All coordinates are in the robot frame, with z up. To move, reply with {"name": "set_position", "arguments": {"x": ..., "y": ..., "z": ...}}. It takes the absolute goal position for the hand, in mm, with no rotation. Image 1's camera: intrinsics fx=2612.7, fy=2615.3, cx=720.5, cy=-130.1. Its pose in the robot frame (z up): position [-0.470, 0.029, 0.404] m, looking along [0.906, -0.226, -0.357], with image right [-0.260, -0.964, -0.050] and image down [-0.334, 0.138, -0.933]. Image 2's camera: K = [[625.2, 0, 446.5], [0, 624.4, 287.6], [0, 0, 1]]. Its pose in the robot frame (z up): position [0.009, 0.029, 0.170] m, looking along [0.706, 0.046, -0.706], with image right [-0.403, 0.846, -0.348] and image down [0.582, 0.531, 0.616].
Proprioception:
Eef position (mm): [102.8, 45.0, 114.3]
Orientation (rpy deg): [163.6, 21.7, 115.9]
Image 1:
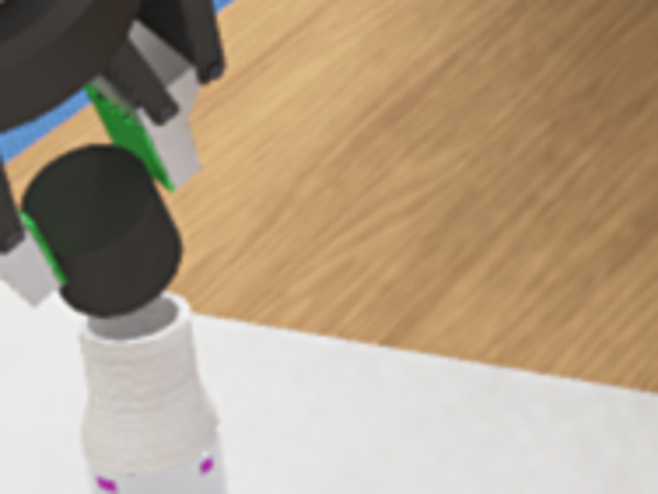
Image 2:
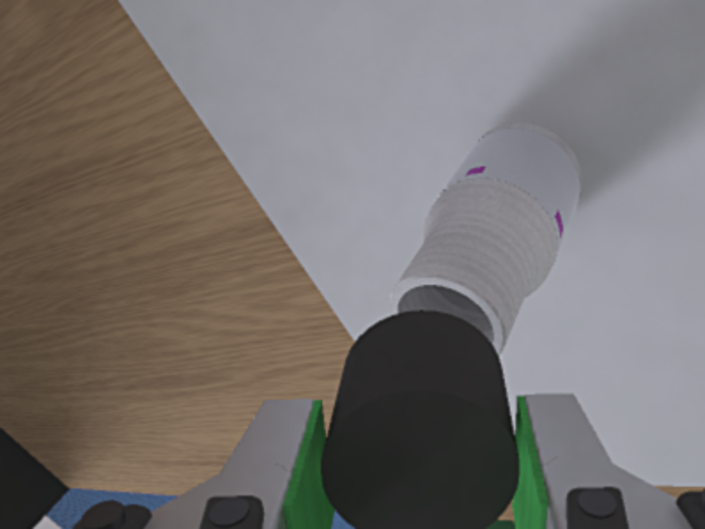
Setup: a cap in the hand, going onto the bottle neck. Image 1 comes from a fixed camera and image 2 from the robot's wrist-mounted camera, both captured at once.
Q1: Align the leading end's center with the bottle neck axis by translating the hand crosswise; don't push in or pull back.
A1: {"name": "set_position", "arguments": {"x": 102.3, "y": 43.5, "z": 114.3}}
